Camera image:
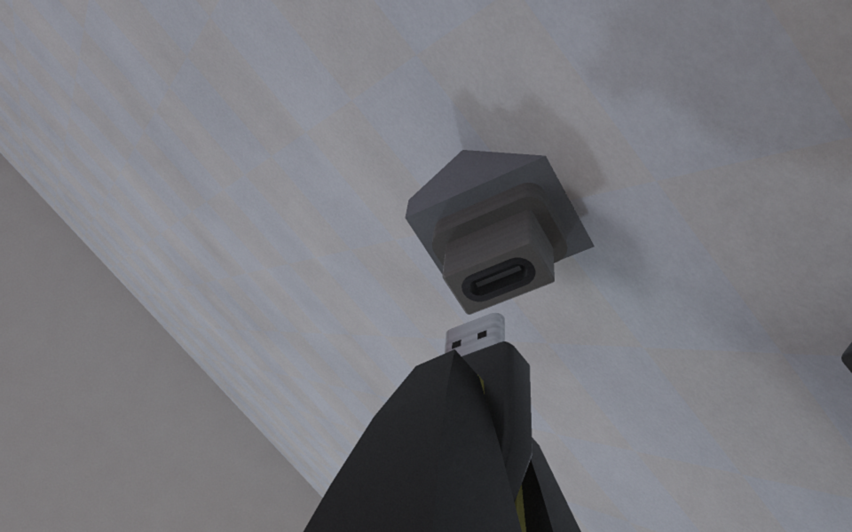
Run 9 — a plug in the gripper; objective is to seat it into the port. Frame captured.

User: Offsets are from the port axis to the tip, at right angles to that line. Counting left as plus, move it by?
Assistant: -2.7 mm
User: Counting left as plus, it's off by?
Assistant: 2.7 mm
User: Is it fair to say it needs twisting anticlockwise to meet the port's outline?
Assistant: No
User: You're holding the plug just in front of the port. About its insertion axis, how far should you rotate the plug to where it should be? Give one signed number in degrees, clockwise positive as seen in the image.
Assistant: +3°
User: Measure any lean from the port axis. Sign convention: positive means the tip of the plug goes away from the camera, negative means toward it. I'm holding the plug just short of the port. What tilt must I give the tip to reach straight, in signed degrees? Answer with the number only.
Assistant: 9
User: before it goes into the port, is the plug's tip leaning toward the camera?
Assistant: yes
